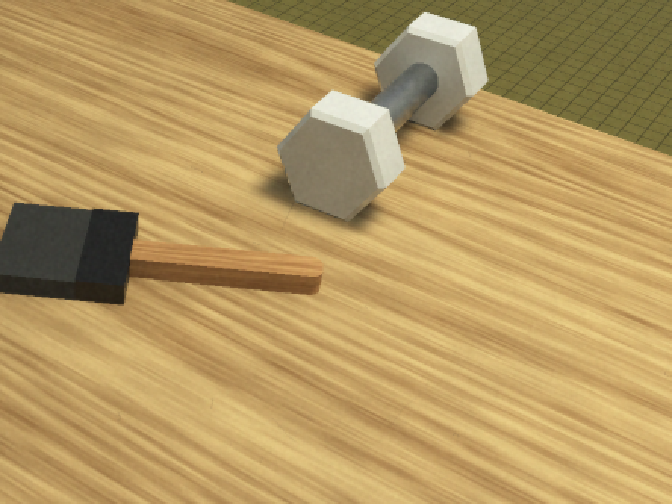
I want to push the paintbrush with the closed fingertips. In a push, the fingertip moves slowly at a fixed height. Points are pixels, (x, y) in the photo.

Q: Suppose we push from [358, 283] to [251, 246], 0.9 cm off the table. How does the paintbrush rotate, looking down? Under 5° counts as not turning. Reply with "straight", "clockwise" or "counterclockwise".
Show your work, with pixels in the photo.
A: In the photo, it goes mostly left.
The center of mass is at [119, 256].
The push's line passes above the center of mass.
Pushing left, above the center of mass, turns it counterclockwise.
Answer: counterclockwise
